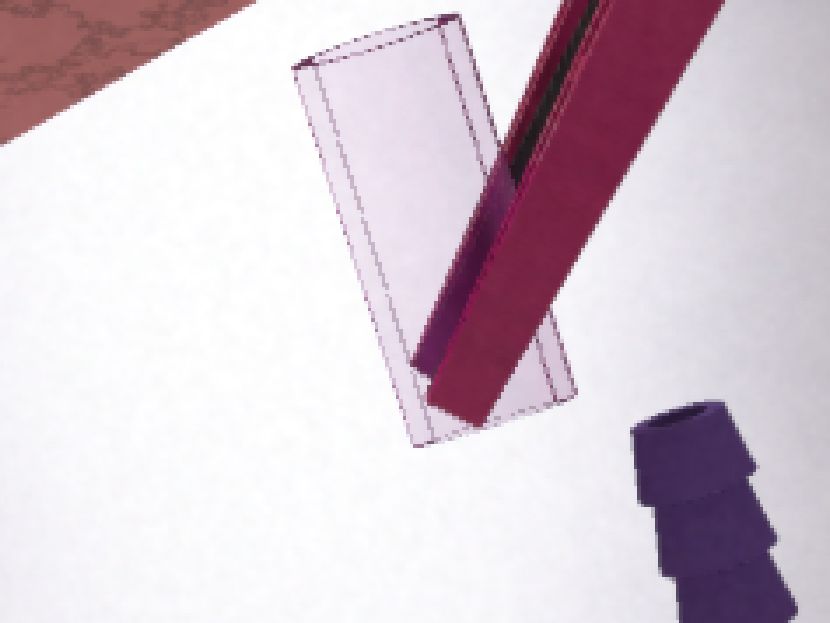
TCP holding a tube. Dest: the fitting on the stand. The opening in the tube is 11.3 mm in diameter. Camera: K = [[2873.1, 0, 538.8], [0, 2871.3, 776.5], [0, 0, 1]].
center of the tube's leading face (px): (495, 422)
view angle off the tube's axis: 87 deg
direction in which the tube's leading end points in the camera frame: [0.30, 0.94, 0.17]
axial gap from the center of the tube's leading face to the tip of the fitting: 4 mm
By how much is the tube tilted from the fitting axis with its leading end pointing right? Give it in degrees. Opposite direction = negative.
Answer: 0
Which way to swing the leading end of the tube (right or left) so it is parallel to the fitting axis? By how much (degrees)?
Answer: 0 deg
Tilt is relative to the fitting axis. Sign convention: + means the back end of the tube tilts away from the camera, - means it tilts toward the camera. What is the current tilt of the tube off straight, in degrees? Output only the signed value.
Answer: +7
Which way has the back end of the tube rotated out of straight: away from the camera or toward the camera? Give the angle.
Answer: Away from the camera, 7°
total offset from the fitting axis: 15 mm
